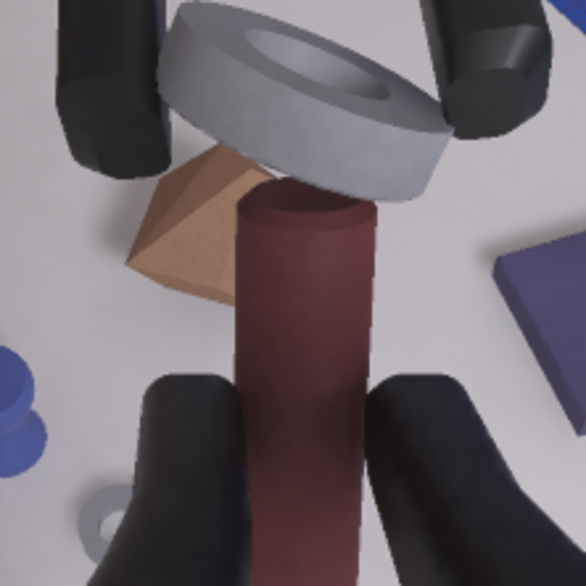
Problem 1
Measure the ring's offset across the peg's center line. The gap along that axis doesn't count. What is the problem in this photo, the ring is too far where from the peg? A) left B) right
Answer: A
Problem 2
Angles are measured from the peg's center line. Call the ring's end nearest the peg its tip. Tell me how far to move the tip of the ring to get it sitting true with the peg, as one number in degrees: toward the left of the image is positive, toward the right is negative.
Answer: -21.7°
